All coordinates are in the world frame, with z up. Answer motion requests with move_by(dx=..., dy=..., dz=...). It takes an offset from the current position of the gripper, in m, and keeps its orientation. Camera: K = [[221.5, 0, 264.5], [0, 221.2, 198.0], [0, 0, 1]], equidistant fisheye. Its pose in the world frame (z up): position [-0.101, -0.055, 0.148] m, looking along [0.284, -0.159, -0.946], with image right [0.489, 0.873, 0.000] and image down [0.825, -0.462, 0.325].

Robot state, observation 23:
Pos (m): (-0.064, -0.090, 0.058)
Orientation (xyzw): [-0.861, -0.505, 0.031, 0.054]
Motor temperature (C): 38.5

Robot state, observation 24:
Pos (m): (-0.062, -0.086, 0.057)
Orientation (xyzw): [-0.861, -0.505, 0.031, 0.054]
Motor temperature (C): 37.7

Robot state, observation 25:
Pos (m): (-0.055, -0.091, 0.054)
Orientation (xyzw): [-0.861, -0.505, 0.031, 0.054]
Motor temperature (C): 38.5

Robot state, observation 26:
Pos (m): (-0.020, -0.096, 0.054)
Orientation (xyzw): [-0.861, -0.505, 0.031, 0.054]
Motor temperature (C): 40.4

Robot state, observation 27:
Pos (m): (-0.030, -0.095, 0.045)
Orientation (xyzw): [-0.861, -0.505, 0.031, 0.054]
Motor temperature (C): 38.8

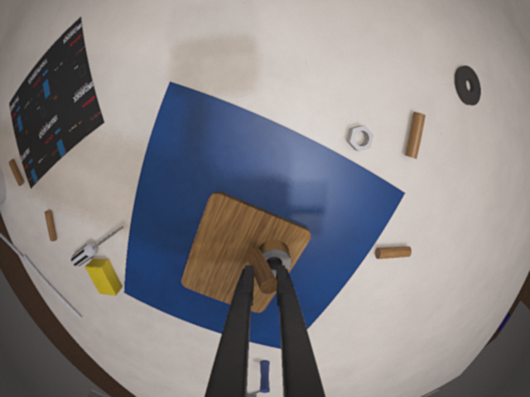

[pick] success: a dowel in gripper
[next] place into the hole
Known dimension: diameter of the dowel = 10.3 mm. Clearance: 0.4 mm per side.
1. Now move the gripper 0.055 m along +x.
move_by(dx=0.055, dy=0.000, dz=0.000)
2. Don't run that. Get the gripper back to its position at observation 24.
move_by(dx=-0.032, dy=0.009, dz=0.012)
